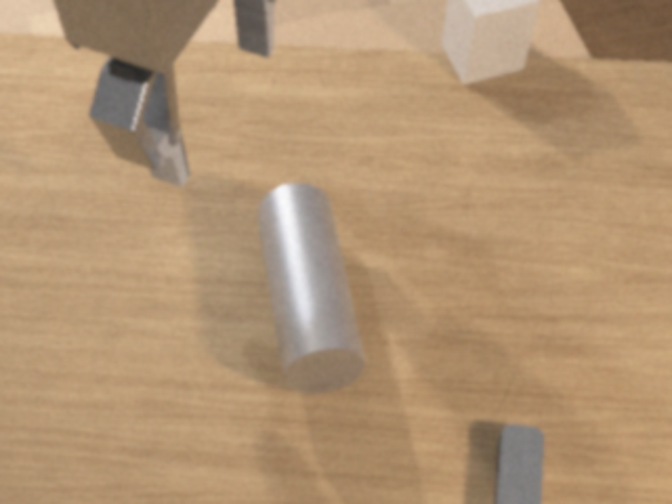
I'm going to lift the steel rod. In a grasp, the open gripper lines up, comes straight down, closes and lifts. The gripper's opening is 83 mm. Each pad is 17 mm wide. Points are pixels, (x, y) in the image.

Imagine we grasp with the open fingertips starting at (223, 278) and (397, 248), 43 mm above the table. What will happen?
The fingers miss it, and close on air.
